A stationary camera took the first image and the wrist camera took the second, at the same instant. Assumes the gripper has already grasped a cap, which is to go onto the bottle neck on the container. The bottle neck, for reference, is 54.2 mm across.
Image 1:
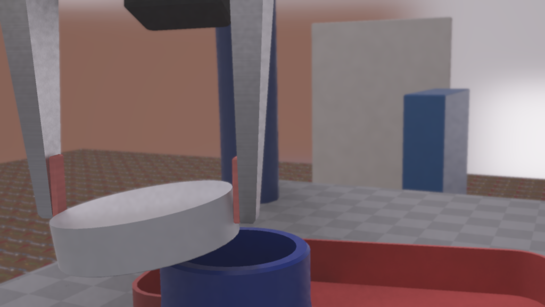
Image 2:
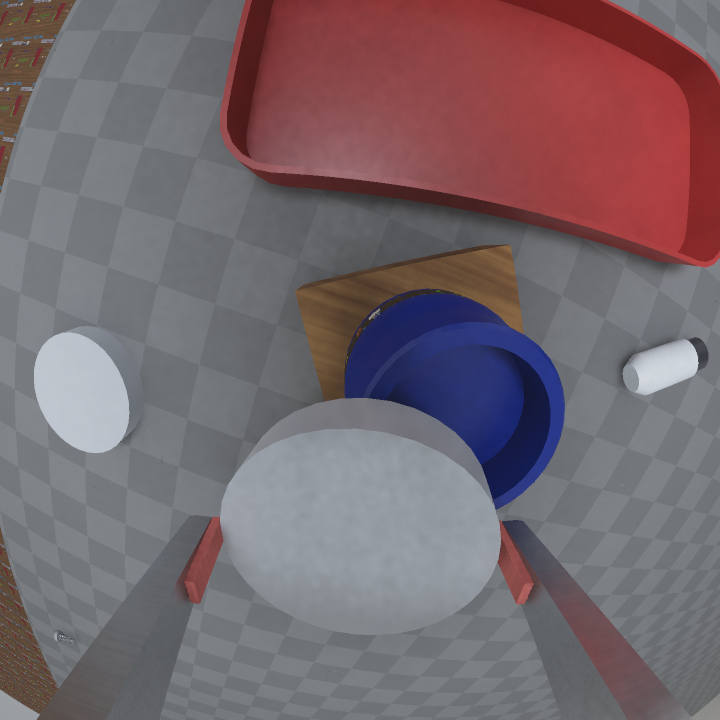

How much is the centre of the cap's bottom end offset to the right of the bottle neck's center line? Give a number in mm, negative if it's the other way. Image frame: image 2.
-29.3
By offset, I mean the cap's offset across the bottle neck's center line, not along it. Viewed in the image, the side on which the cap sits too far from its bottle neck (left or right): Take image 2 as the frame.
Left
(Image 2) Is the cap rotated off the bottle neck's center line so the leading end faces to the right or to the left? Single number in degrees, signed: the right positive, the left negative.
+8
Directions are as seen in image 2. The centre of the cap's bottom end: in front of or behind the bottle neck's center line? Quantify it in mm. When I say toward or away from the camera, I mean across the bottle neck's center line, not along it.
Behind, 9.2 mm
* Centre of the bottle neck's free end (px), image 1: (235, 246)
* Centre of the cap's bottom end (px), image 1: (151, 244)
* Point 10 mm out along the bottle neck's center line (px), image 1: (234, 219)
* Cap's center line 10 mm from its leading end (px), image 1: (146, 215)
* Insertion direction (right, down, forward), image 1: [0.01, 0.99, 0.15]
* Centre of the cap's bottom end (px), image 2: (363, 513)
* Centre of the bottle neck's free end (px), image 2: (468, 435)
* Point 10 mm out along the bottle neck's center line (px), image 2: (480, 455)
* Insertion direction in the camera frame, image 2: [-0.03, -0.27, 0.96]
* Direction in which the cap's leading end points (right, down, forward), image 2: [0.11, -0.27, 0.96]
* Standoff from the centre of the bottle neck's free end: 5.6 mm
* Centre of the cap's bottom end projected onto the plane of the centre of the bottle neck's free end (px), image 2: (362, 499)
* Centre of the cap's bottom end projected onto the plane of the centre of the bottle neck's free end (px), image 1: (152, 260)
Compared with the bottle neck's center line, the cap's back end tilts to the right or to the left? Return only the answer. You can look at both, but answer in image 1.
Left
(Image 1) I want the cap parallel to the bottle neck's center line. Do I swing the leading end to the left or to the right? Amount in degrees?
Left, 8 deg
